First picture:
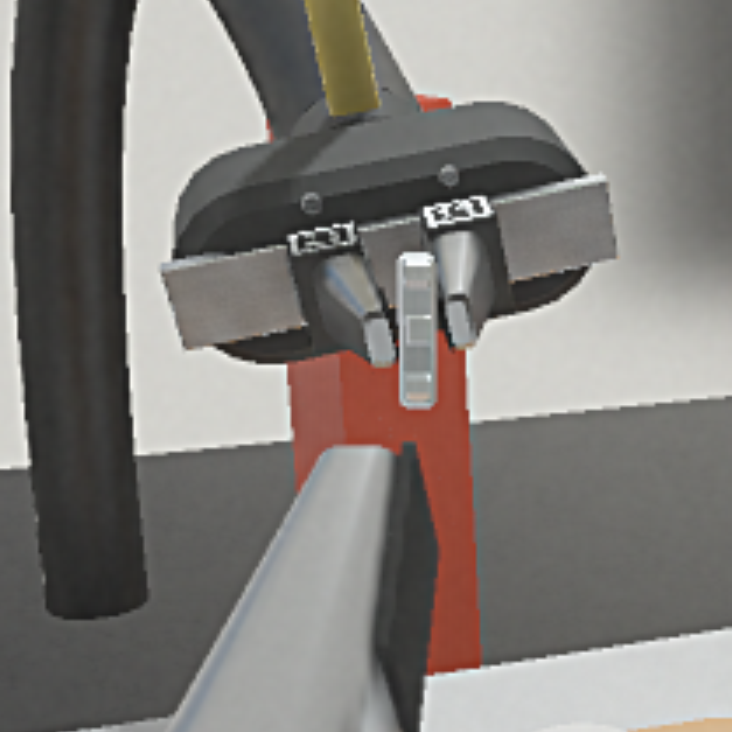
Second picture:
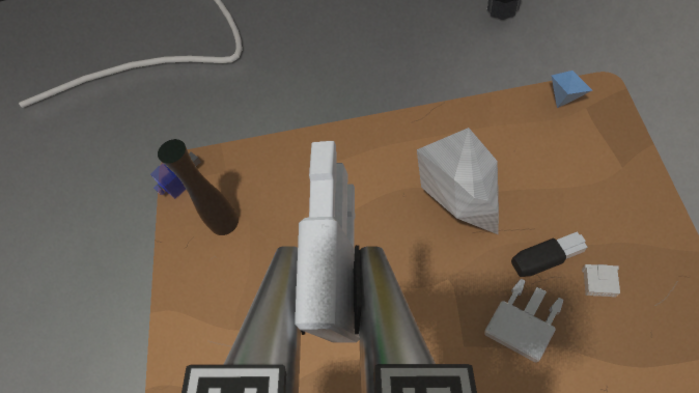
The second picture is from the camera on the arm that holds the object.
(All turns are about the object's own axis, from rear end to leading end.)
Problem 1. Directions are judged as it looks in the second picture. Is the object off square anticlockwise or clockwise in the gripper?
Anticlockwise
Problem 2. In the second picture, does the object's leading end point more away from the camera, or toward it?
Away
